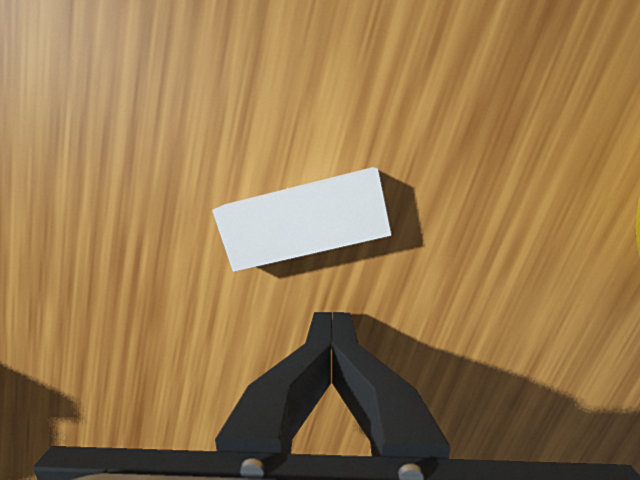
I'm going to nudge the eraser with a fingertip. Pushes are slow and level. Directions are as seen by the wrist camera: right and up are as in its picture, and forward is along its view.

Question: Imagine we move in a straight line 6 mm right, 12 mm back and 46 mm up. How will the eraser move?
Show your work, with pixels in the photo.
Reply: The push goes from (331, 330) to (349, 218).
In the photo, it goes mostly up.
The center of mass is at (303, 219).
The push's line passes right of the center of mass.
Pushing up, right of the center of mass, turns it counterclockwise.
Answer: It slides, and turns counterclockwise by about 30° (seen from above).
